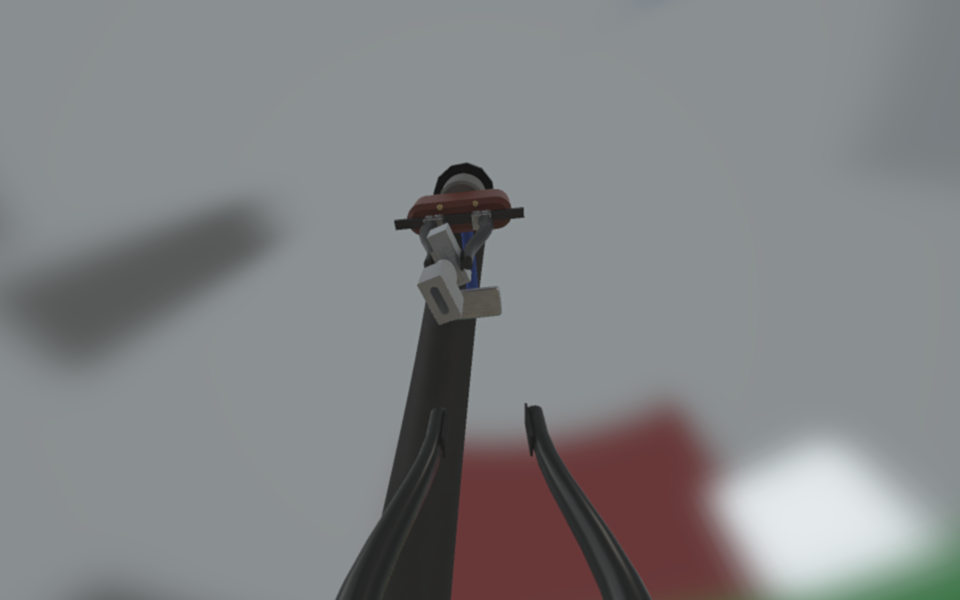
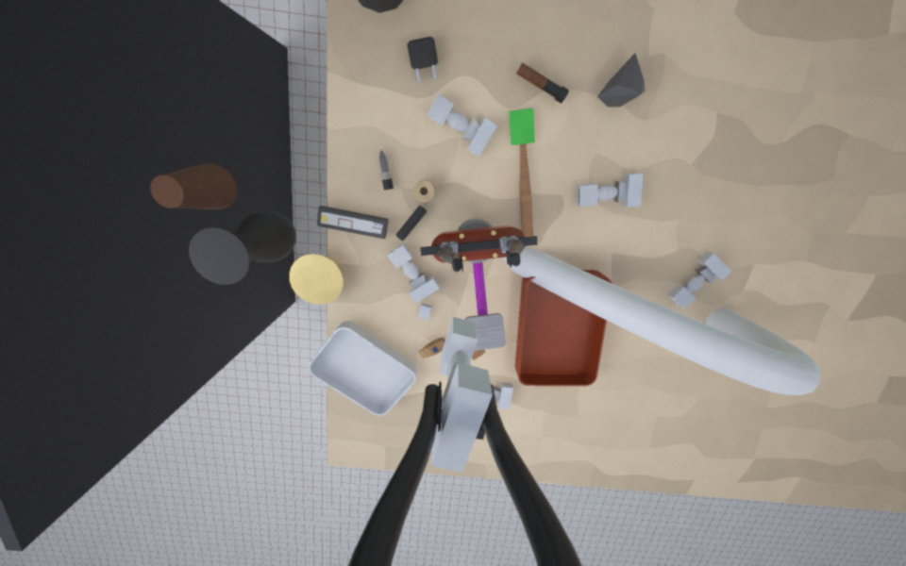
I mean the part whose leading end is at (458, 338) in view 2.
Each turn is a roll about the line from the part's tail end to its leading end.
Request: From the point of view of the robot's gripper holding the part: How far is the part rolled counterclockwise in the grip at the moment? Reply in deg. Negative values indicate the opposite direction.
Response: -18
